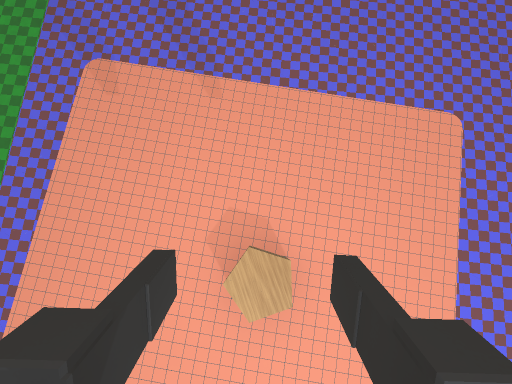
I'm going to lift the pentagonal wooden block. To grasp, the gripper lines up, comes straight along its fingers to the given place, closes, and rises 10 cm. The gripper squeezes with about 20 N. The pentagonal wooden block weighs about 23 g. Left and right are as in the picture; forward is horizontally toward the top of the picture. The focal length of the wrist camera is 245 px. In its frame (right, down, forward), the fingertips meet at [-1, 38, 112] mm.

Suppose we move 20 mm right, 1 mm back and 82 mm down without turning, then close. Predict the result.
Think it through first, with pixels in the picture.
Open fingertips: [235, 255] and [325, 258]
Their height above the table: 10 mm
Way in: a finger hits the pentagonal wooden block at [231, 278].
Answer: A finger hits the pentagonal wooden block on the way in.

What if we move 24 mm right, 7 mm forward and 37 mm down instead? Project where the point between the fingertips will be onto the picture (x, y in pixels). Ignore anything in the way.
[293, 251]

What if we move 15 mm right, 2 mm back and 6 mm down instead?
[286, 276]

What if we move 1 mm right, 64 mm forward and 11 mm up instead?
[256, 133]

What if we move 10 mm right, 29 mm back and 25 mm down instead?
[273, 322]

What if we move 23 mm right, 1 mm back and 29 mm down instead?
[293, 268]

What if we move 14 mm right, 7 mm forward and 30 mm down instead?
[277, 253]

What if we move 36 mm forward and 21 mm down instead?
[254, 202]
